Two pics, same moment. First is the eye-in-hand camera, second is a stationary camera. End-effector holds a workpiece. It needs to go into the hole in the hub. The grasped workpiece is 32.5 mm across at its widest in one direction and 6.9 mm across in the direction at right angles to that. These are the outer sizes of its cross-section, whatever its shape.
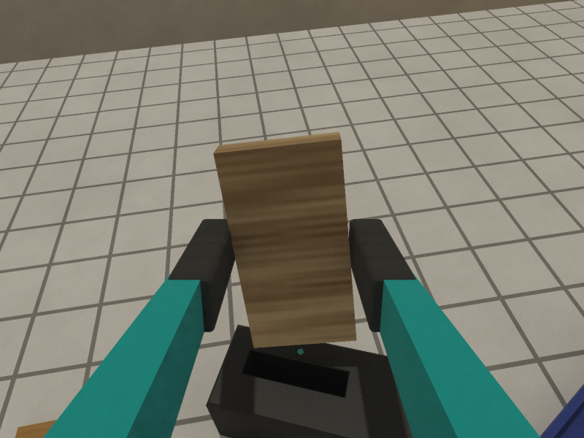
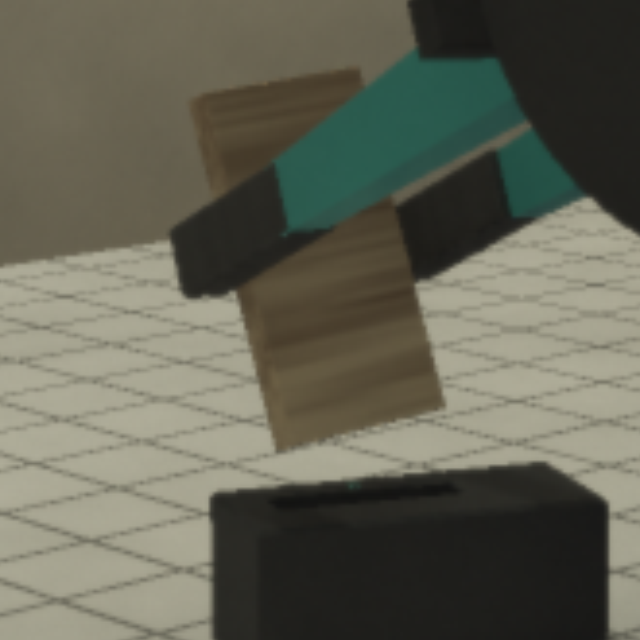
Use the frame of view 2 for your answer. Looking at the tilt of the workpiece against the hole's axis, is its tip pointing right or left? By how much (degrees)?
right, 14°
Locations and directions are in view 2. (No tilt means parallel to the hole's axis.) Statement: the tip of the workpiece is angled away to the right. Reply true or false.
true
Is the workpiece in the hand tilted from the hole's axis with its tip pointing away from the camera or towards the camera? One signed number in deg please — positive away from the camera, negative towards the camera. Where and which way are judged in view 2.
-14
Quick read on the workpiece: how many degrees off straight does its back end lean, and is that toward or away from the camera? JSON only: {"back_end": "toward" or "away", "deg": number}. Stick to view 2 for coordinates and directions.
{"back_end": "away", "deg": 14}
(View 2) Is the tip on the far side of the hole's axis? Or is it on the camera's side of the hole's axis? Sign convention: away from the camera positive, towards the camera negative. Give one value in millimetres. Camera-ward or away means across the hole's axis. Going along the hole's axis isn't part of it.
8
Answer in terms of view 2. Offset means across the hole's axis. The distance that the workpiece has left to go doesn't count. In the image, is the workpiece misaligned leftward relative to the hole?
Yes
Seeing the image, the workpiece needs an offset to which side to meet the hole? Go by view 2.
The right
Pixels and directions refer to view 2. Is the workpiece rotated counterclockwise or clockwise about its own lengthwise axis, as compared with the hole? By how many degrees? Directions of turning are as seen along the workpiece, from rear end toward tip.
counterclockwise, 14°
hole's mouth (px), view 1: [295, 372]
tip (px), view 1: [304, 337]
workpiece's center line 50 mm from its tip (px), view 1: [284, 194]
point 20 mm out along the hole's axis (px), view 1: [292, 341]
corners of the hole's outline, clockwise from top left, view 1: [250, 349], [348, 371], [344, 396], [241, 372]
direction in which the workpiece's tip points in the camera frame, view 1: [0.12, 0.90, 0.43]
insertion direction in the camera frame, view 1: [0.05, 0.71, 0.71]
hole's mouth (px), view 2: [366, 495]
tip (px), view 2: [362, 429]
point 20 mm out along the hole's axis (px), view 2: [366, 385]
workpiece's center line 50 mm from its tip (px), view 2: [294, 161]
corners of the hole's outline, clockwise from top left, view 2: [266, 498], [448, 481], [464, 492], [280, 510]
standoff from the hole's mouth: 10 mm
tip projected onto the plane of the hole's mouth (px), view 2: [362, 484]
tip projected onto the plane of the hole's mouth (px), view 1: [305, 352]
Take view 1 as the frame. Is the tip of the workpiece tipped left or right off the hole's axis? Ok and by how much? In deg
right, 3°
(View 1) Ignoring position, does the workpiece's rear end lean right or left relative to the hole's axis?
left
